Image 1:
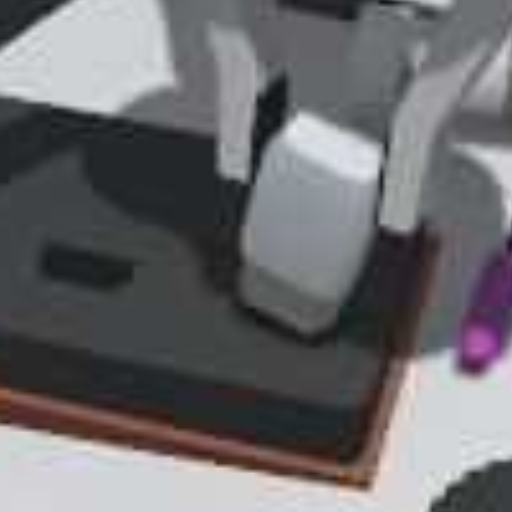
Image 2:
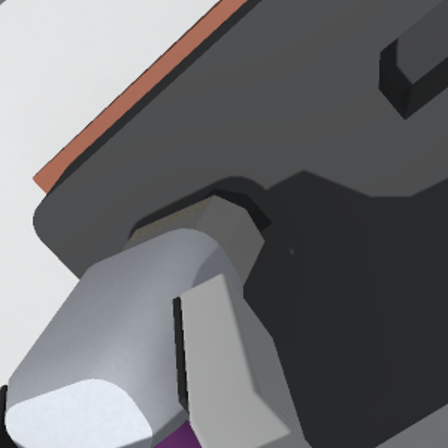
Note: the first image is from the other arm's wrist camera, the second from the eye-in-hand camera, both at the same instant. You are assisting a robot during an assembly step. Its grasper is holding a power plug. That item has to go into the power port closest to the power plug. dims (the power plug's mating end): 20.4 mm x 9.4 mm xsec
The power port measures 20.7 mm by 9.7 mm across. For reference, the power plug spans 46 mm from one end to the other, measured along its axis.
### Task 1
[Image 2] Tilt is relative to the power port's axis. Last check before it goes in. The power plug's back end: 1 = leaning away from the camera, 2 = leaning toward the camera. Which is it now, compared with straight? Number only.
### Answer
1
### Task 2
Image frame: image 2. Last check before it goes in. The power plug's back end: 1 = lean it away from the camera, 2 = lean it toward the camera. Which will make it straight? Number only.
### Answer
2
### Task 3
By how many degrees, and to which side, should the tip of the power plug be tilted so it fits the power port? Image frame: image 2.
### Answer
6° to the left
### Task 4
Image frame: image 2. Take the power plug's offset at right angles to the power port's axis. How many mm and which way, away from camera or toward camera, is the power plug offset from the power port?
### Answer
2.2 mm toward the camera.
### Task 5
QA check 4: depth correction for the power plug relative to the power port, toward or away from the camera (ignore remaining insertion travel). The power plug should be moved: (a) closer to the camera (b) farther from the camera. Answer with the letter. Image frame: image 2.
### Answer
b
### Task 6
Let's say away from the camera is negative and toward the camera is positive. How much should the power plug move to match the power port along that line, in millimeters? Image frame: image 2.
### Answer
-2.2 mm
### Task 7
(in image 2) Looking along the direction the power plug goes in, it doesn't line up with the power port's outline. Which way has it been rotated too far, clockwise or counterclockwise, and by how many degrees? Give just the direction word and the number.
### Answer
clockwise 12
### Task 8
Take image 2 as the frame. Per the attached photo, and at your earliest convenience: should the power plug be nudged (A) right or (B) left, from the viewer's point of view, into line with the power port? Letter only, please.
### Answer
A
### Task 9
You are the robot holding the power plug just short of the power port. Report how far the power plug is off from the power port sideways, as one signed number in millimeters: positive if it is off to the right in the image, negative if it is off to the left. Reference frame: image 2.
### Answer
-1.4 mm
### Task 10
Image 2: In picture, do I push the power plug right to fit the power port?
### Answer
Yes
